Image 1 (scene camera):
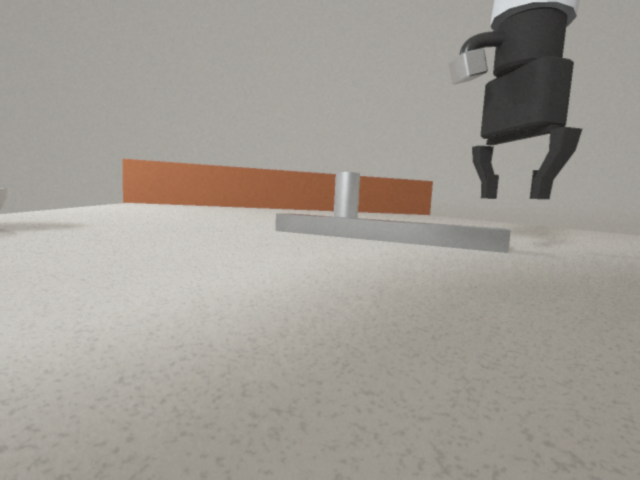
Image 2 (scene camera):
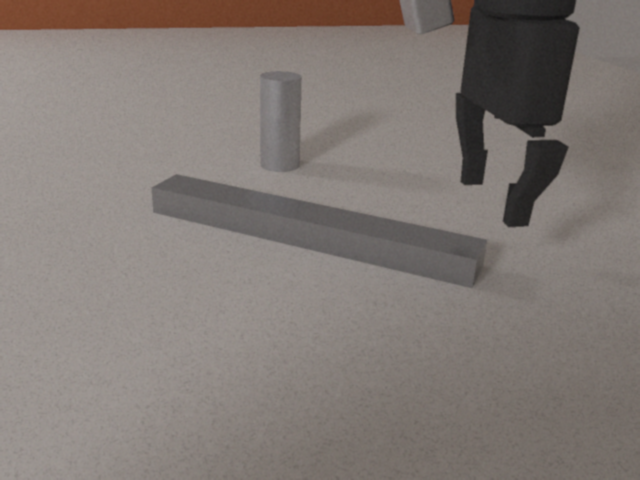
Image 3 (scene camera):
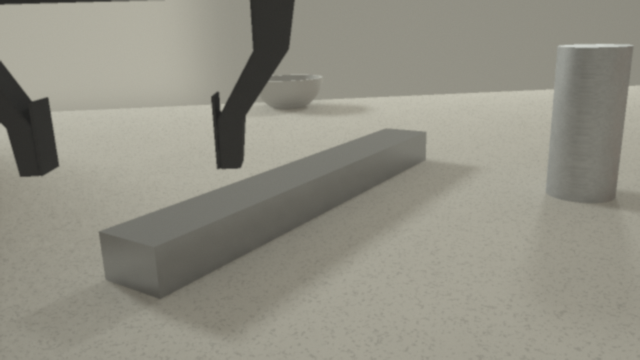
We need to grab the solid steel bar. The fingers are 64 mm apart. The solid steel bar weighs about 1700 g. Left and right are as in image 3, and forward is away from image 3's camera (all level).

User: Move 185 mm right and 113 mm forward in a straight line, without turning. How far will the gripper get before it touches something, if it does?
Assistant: About 191 mm
